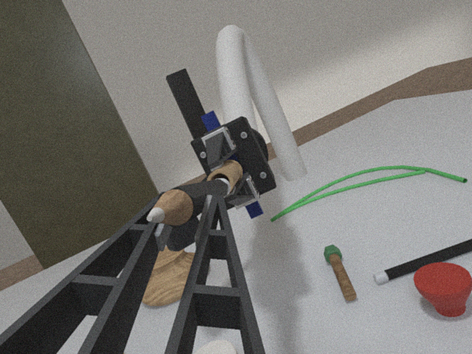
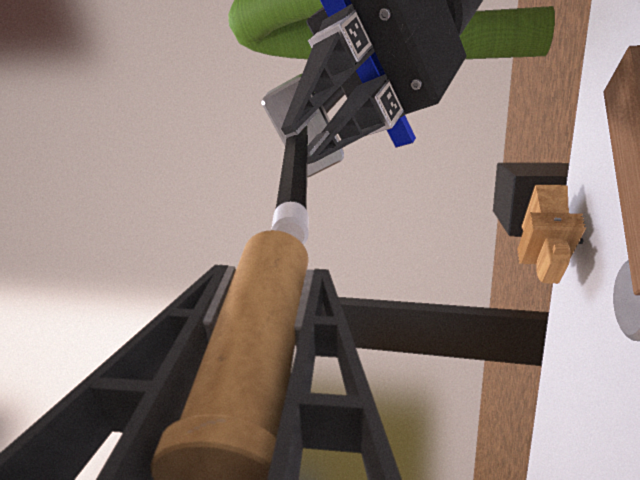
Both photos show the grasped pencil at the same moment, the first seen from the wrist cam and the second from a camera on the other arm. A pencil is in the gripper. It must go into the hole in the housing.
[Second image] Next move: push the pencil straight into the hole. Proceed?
No. Swing the pencil's tail end 4 degrees right and 5 degrees to the near side, pivoting on its leading end. Shift the pencil 1.9 mm left and 1.7 mm to the near side. Then push it straight in.
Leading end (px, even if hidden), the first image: [221, 187]
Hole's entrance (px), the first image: [220, 183]
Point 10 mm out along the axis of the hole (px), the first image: [217, 186]
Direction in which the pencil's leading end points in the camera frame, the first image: [0.07, -0.02, 1.00]
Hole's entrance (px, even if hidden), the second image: [275, 257]
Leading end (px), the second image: [289, 235]
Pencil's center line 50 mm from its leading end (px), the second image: [295, 164]
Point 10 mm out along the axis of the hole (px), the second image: [282, 232]
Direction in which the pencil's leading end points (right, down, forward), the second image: [0.02, 0.50, -0.87]
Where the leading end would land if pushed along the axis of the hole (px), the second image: [282, 265]
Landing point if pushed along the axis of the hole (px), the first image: [224, 183]
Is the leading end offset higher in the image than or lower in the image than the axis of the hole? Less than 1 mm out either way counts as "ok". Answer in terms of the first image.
ok
